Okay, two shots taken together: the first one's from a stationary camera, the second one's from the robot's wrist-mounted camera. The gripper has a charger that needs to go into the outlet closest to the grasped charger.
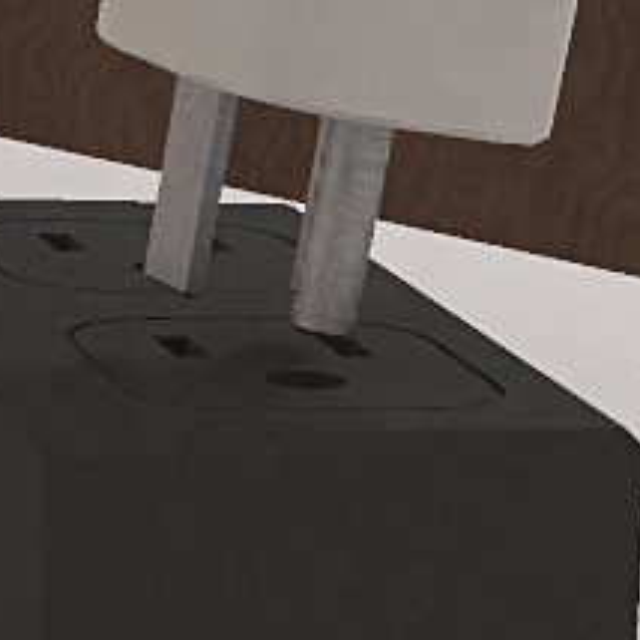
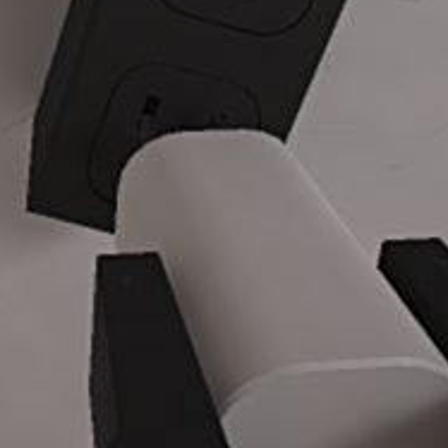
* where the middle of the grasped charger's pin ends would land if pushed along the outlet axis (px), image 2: (173, 142)

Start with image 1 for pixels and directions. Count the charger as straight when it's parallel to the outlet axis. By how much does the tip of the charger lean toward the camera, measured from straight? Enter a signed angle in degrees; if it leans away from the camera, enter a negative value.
2°
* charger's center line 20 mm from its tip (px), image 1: (330, 46)
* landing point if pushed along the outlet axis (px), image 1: (279, 359)
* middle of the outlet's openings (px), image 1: (283, 361)

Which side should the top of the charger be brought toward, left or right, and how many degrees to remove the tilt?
Left, 8°
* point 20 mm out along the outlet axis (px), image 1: (293, 92)
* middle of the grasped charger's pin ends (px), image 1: (280, 313)

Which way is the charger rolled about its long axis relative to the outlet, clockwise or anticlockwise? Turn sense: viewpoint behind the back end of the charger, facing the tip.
anticlockwise
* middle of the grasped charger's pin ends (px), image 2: (176, 151)

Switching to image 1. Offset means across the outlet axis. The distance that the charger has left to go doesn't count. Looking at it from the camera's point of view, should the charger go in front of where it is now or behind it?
front

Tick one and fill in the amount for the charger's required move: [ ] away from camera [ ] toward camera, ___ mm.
Toward camera, 1 mm
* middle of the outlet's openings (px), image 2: (172, 146)
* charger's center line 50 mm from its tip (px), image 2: (287, 380)
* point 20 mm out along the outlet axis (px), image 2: (189, 208)

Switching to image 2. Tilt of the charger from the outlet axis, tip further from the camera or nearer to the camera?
nearer

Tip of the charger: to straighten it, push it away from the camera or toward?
Away
